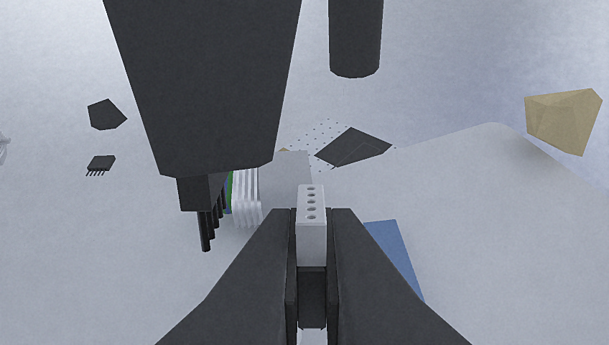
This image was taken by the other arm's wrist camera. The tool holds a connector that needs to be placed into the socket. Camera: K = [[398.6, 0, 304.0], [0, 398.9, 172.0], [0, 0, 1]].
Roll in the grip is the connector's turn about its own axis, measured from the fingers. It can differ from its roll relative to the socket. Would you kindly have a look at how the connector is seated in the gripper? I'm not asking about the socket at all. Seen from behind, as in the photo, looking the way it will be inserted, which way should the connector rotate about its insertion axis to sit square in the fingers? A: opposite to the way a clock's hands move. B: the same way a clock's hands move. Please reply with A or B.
A

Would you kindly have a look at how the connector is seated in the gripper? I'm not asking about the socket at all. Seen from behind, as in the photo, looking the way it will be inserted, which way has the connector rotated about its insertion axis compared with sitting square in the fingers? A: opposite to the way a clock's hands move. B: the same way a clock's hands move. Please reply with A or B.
B

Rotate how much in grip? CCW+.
+21°

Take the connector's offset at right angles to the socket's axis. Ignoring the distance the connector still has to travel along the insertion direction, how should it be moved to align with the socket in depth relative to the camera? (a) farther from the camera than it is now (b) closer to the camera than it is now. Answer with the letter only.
a

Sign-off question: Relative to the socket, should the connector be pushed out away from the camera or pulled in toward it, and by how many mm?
Out away from the camera, 9.8 mm

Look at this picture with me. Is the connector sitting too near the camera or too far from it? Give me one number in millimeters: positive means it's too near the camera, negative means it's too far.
+9.8 mm

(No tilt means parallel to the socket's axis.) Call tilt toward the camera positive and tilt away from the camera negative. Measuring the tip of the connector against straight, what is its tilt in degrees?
-3°

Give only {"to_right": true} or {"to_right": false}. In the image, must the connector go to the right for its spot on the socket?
{"to_right": true}

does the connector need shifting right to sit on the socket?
yes

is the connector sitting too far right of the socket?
no
